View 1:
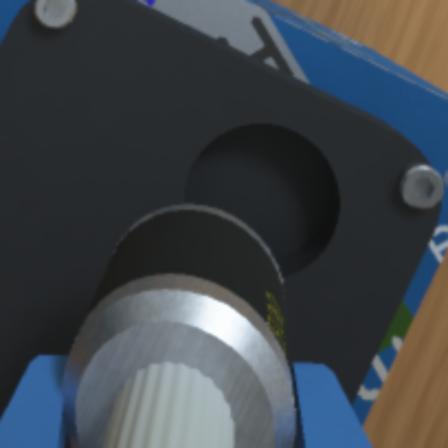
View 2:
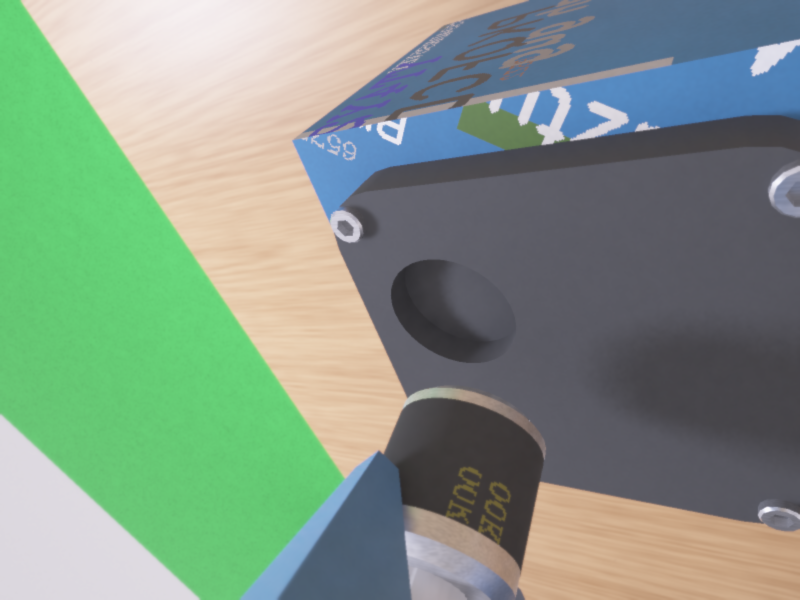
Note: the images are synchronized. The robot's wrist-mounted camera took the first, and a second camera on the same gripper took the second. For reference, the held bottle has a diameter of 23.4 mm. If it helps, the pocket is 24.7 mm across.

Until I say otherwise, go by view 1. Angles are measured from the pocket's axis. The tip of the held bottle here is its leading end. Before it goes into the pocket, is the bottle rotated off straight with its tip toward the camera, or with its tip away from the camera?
It's rotated with its tip away from the camera.
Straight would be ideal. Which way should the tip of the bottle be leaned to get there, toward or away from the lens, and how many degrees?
Toward the lens, 2°
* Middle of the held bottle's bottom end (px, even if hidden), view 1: (195, 287)
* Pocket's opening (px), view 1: (261, 201)
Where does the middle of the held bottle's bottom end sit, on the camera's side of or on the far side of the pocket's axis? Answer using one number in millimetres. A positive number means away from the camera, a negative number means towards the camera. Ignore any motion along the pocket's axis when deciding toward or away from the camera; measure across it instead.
2.2
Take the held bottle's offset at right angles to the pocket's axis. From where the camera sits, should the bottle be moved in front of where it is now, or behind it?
in front
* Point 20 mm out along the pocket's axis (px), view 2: (404, 393)
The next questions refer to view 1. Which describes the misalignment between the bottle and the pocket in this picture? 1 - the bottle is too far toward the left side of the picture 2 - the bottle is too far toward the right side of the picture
1
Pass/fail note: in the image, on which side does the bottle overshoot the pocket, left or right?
Left
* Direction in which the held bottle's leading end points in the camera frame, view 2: [0.35, -0.70, 0.62]
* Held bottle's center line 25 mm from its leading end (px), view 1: (173, 419)
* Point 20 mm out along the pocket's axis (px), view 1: (283, 263)
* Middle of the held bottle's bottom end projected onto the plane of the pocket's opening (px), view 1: (190, 230)
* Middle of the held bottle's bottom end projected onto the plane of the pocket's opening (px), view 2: (506, 350)
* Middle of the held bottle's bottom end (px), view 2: (474, 422)
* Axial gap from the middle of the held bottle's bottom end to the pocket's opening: 17.3 mm
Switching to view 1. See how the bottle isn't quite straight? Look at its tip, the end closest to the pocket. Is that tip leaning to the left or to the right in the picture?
Right
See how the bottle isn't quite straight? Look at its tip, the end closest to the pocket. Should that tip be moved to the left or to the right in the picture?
Left
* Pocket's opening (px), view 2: (450, 314)
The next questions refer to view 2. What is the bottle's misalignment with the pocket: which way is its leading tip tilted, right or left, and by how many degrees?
Left, 6 degrees
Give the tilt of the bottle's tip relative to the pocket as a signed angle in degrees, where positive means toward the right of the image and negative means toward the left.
-6°
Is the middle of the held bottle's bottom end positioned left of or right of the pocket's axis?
Right
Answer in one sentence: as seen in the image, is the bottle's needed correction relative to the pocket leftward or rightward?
Its needed correction is leftward.
